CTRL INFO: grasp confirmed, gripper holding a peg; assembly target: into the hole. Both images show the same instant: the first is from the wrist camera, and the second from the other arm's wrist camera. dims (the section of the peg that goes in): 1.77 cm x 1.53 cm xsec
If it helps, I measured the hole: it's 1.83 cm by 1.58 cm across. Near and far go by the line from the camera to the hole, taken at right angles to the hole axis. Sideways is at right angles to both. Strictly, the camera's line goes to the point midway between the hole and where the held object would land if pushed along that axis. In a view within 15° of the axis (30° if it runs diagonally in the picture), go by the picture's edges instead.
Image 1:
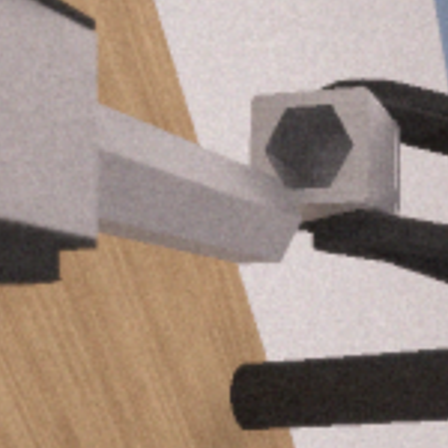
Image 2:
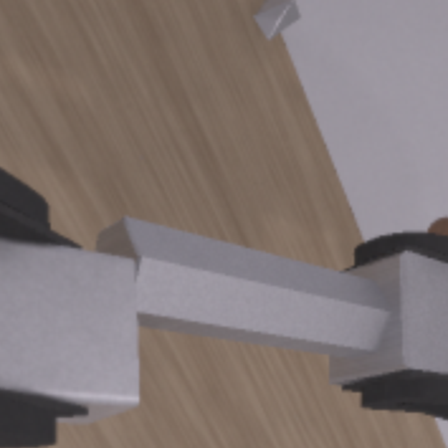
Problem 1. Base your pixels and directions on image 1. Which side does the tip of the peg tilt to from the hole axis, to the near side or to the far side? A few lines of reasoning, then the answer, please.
If it were straight, the peg would be seen about 25° from end-on
It's seen about 31° from end-on
Its back end leans 31 - 25 = 6° to the far side, so its tip points to the near side
Answer: Near side
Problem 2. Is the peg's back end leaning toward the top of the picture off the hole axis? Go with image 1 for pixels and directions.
No
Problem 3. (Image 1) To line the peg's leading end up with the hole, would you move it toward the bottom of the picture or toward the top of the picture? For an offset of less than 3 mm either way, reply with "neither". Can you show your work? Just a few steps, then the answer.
Tip at (261, 222), hole at (308, 147)
Gap along the axis ≈ 4.1 mm
Pushed straight in, it lands at (269, 226)
Its miss has a component of 87.6 px toward the bottom of the picture
Scale that way ≈ 5.26 px/mm
Offset = 87.6 / 5.26 = 16.7 mm
Answer: Up
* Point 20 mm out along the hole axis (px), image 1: (268, 116)
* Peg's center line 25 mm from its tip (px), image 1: (185, 198)
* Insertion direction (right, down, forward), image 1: [0.27, 0.01, 0.96]
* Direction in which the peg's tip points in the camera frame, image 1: [0.39, -0.01, 0.92]
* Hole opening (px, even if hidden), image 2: (107, 347)
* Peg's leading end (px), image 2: (112, 269)
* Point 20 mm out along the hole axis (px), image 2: (221, 360)
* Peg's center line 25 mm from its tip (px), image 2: (233, 294)
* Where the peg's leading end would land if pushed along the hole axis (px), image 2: (87, 265)
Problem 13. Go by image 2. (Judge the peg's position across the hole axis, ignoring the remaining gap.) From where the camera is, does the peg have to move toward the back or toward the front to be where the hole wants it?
front
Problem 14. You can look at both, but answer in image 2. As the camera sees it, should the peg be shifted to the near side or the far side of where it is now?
the near side
